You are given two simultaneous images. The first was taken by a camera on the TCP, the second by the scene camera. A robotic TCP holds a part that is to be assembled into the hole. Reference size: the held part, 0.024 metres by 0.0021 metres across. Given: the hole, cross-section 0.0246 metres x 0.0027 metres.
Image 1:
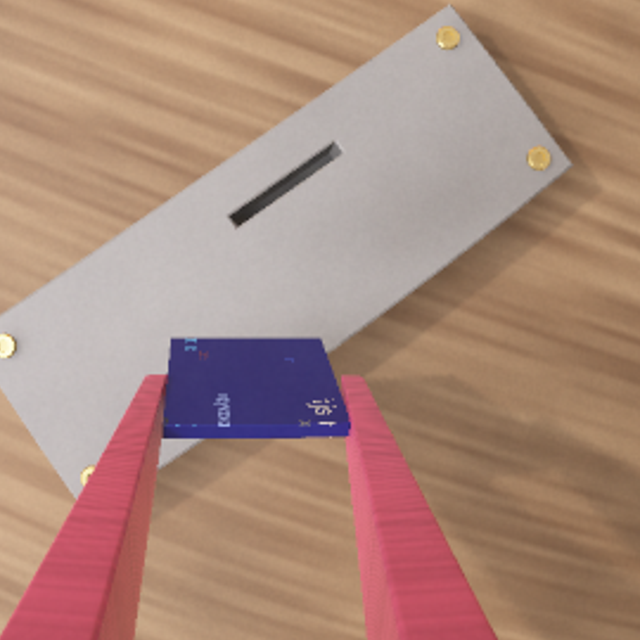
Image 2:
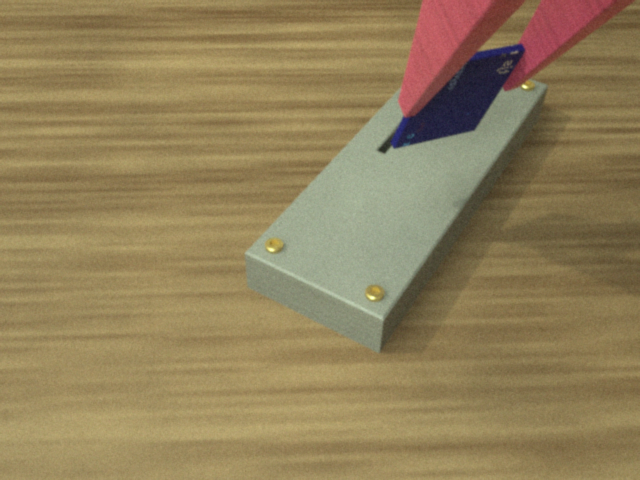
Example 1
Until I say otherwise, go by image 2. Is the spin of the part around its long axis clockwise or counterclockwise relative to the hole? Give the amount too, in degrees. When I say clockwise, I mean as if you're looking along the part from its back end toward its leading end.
36° clockwise

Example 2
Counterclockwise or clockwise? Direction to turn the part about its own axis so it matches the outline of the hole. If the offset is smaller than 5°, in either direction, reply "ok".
Counterclockwise

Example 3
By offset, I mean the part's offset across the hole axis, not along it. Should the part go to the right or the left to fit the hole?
It should go to the left.

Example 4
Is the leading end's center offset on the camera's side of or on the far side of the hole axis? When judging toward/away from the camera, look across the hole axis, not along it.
Camera's side

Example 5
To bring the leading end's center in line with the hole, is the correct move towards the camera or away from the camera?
Away

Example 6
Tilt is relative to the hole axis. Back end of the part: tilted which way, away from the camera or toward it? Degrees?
Toward the camera, 15°

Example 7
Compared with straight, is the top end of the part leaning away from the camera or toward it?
Toward
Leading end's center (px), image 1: (246, 343)
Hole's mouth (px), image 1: (286, 183)
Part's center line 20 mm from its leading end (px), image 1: (252, 394)
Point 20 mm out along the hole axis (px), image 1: (292, 166)
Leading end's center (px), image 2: (433, 136)
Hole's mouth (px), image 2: (399, 129)
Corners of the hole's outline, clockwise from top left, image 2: (414, 107), (421, 110), (384, 152), (376, 149)
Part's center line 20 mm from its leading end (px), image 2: (460, 88)
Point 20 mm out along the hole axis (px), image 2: (406, 74)
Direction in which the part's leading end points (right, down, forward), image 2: [-0.19, 0.44, 0.88]
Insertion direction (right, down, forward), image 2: [-0.02, 0.68, 0.73]
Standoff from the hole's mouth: 21.1 mm
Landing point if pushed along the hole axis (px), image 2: (423, 196)
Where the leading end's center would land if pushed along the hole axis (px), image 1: (246, 340)
